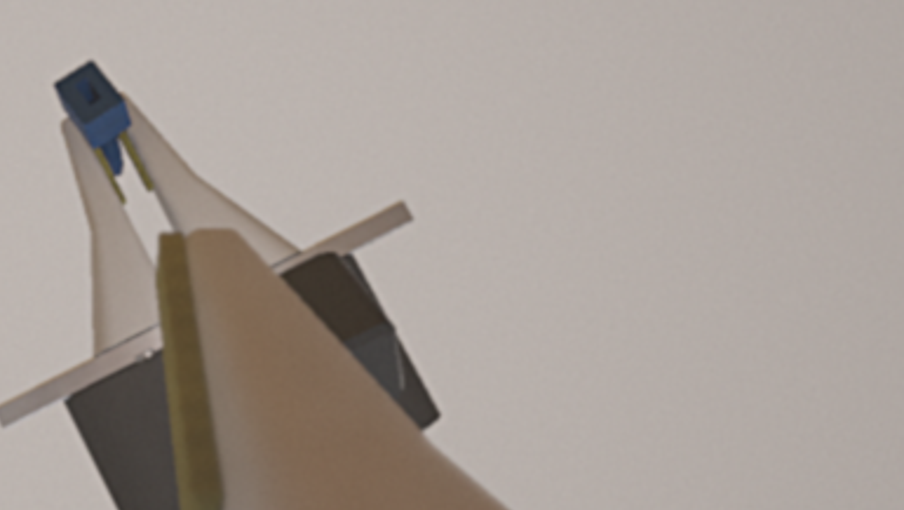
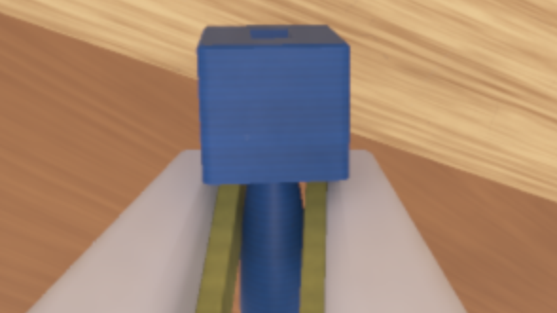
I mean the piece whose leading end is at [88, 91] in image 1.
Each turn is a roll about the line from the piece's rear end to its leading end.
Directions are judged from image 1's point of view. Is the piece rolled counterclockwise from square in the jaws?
Yes
